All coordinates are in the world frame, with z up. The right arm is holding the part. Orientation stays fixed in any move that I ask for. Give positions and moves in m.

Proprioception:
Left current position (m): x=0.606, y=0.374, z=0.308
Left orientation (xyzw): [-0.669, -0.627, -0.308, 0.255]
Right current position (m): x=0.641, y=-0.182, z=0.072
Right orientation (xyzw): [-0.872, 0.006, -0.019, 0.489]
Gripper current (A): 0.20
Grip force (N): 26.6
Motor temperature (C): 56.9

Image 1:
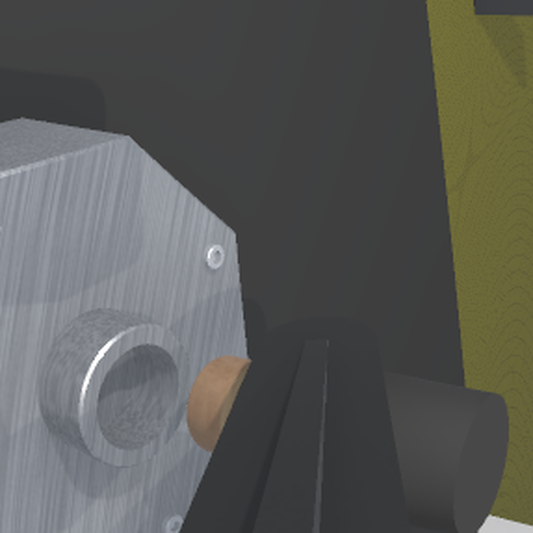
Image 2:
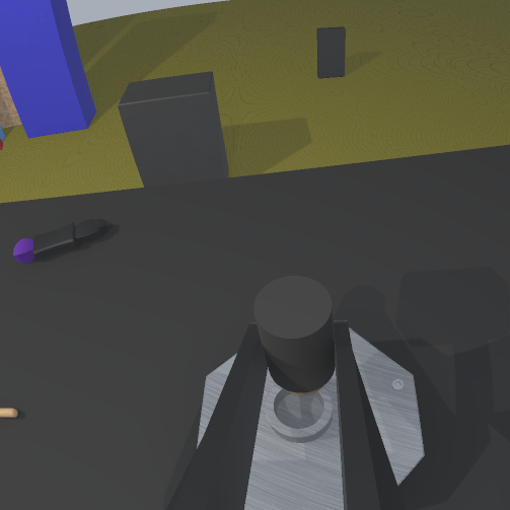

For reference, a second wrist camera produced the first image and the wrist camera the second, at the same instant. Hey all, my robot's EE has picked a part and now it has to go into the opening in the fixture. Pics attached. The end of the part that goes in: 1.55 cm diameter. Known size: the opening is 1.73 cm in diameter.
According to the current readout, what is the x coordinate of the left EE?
0.606 m

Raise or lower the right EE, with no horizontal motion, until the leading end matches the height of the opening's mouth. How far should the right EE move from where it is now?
x=0.000, y=0.000, z=-0.008
